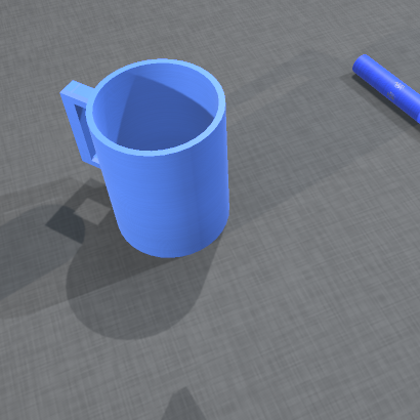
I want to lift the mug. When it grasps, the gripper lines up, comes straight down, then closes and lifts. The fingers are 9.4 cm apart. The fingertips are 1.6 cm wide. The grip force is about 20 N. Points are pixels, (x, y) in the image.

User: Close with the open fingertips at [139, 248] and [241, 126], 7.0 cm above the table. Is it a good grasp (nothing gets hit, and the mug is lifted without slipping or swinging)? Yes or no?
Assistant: No
